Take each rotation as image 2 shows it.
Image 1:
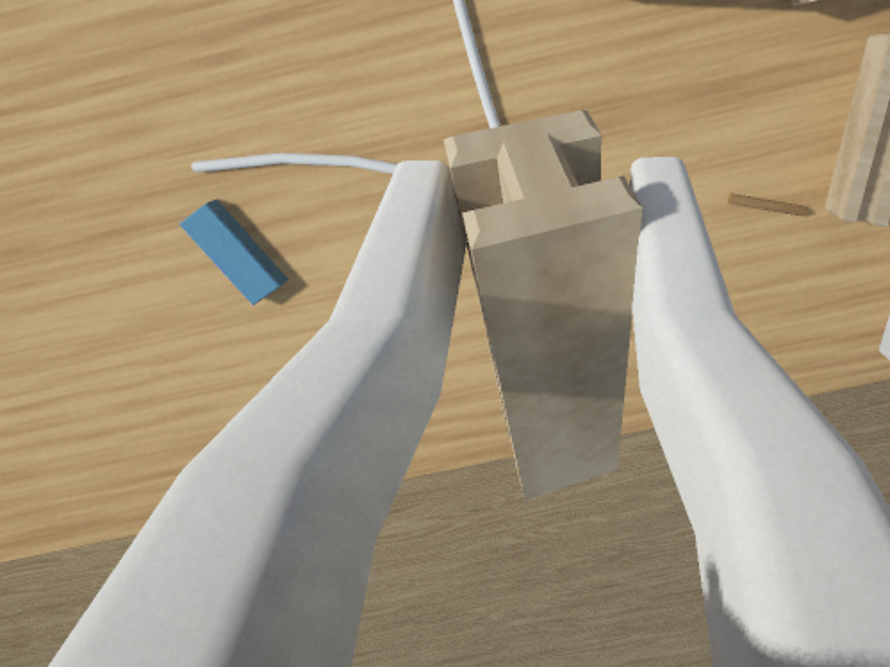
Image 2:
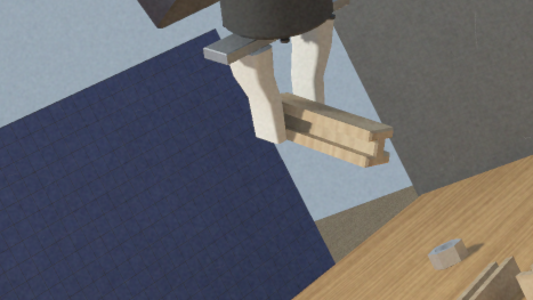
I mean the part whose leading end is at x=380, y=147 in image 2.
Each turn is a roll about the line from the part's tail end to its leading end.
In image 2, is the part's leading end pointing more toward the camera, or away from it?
Toward
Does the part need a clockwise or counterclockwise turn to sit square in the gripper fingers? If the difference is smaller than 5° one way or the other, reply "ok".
Counterclockwise
